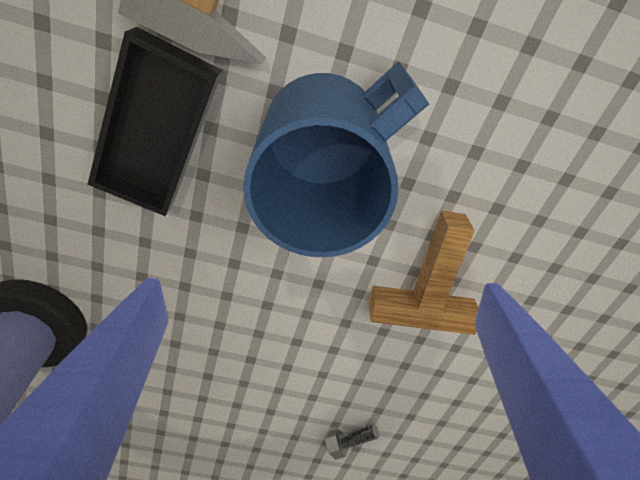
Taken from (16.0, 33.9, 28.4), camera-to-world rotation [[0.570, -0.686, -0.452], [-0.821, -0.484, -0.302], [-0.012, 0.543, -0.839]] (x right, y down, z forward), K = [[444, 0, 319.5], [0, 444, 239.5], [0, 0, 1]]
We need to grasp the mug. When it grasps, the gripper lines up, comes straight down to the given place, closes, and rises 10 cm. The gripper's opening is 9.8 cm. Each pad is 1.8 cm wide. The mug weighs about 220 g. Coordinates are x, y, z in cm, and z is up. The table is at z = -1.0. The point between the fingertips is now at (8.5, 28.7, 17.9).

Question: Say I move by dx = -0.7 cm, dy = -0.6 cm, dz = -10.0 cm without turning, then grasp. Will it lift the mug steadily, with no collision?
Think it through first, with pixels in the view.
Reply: Open fingertips: (229, 185) and (420, 188)
Their height above the table: 8.9 cm
Way in: clear.
The fingers overlap it by 0.2 cm from their tips.
Width at the pads: 7.8 cm
Once gripped, the pads press on it head-on.
Weight: about 220 g
Center of mass: (328, 148), 0.9 cm horizontally from the middle of where it's gripped
The pads can hold that.
Answer: Yes

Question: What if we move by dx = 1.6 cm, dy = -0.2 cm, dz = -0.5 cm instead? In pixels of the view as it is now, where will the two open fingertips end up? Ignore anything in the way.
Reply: (197, 259) and (517, 263)

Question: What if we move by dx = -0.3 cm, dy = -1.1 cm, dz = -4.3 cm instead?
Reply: (219, 248) and (463, 251)
